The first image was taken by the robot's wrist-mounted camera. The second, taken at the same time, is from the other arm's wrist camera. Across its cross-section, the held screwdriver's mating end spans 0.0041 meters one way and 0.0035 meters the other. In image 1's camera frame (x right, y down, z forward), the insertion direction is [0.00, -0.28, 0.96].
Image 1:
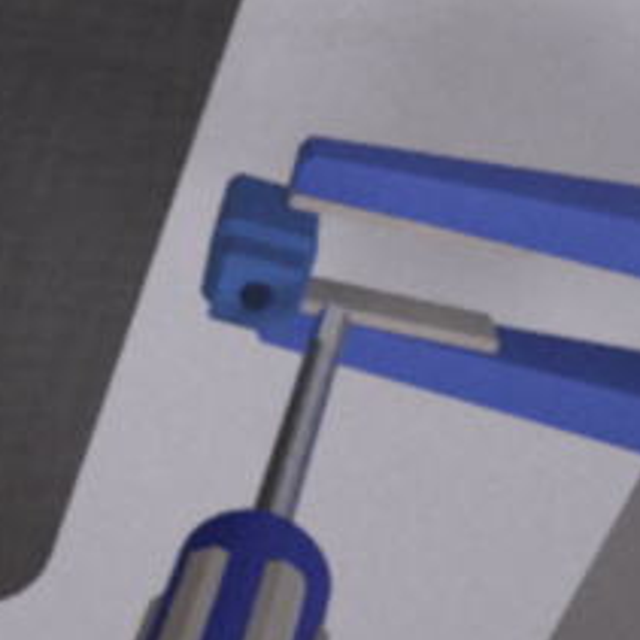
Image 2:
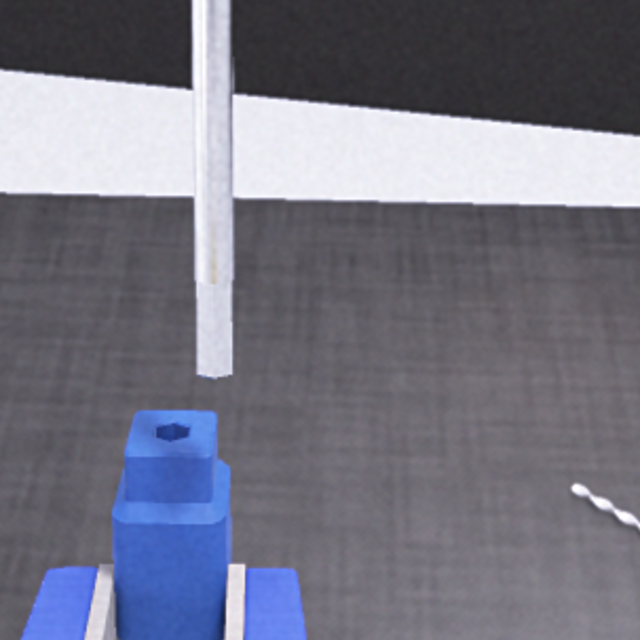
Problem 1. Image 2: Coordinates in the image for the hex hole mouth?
(171, 430)
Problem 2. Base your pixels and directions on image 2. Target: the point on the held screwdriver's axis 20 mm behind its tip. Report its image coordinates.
(213, 182)
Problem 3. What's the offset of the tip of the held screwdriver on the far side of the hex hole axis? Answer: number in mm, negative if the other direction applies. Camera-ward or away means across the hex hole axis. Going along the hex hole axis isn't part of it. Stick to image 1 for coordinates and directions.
-3.7
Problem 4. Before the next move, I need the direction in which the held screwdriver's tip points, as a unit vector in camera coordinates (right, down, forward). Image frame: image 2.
[0.01, 1.00, 0.09]
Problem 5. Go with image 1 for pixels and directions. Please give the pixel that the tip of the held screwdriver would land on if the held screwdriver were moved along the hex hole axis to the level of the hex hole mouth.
(335, 275)
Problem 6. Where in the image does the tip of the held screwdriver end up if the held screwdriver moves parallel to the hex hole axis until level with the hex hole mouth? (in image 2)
(216, 471)
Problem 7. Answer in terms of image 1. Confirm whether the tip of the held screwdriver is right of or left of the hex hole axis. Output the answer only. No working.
right
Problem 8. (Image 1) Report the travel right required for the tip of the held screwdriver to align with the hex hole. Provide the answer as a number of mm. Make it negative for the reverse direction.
-9.6
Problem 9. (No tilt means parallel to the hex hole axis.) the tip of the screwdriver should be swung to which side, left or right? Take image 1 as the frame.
left
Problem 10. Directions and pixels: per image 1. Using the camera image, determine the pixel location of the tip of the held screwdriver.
(333, 317)
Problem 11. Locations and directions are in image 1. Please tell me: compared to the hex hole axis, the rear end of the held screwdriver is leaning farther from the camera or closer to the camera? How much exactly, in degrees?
1° closer
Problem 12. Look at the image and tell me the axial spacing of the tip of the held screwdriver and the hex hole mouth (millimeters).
11.2
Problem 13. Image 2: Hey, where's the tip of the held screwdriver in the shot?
(215, 373)
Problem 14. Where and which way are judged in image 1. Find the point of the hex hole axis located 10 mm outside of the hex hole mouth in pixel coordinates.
(250, 334)
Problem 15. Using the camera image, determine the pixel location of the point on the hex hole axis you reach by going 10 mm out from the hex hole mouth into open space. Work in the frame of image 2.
(170, 347)
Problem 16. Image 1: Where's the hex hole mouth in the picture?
(255, 296)
